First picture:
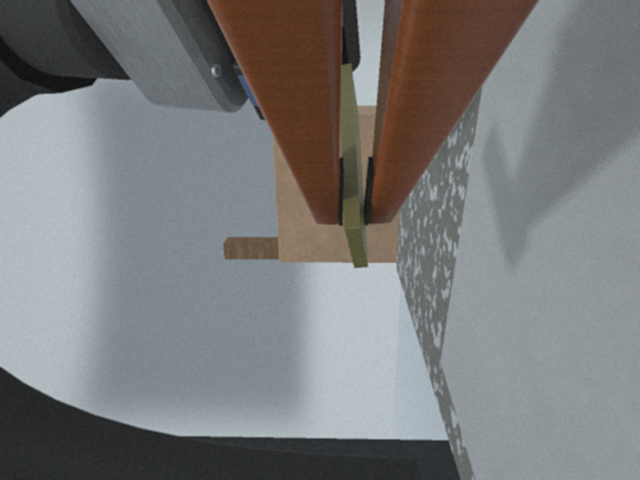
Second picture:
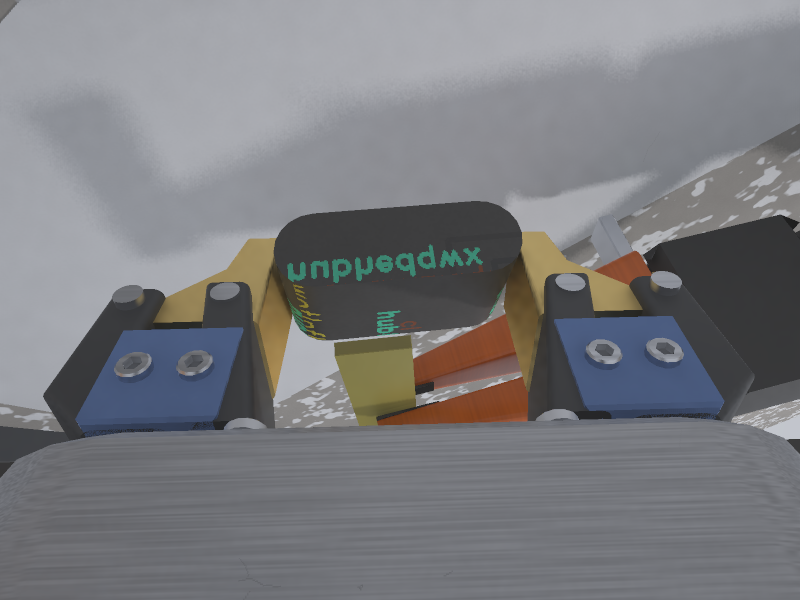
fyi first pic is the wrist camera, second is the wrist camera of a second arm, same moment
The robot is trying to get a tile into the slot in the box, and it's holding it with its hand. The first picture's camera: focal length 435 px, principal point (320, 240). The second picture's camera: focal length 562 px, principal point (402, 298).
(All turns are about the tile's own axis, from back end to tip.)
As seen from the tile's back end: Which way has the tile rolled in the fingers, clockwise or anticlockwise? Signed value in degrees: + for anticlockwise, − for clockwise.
+9
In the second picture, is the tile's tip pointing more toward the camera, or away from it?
toward
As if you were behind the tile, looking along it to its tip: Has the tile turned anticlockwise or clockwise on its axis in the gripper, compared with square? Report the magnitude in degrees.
anticlockwise, 9°
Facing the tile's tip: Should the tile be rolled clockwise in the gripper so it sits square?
no
